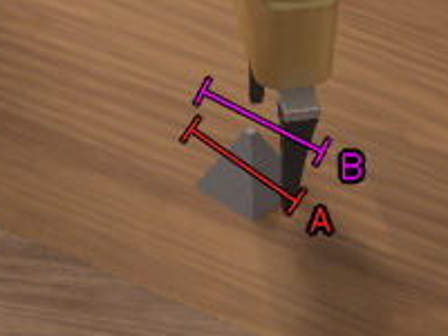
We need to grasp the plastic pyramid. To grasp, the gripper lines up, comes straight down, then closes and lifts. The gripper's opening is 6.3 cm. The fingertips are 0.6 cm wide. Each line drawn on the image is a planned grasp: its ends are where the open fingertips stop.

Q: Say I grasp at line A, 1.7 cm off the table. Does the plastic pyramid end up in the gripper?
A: Yes
